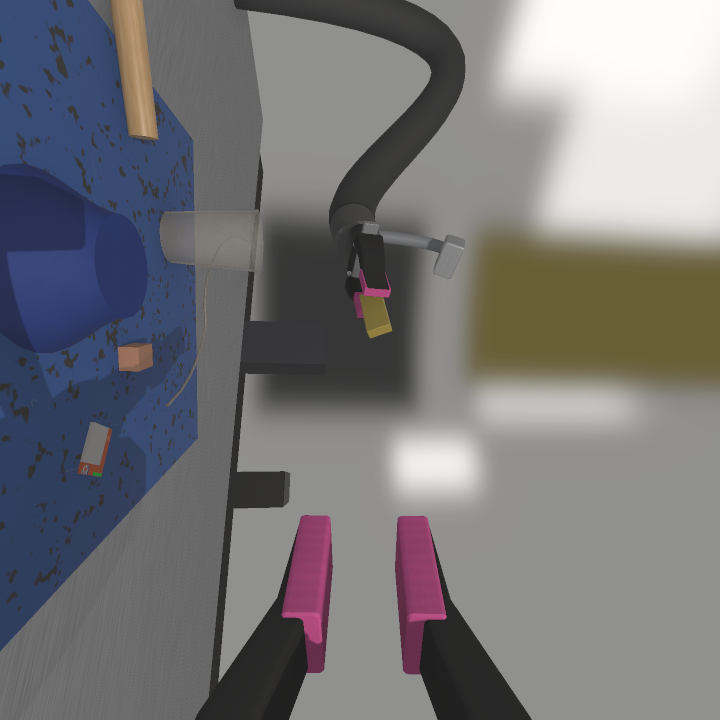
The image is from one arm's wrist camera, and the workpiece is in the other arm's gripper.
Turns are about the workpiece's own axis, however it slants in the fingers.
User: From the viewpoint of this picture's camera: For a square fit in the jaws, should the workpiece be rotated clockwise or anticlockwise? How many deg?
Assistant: clockwise, 31 degrees
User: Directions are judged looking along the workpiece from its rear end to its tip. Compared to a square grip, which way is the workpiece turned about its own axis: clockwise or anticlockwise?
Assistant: clockwise
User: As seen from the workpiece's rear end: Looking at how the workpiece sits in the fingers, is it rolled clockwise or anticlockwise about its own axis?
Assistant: clockwise
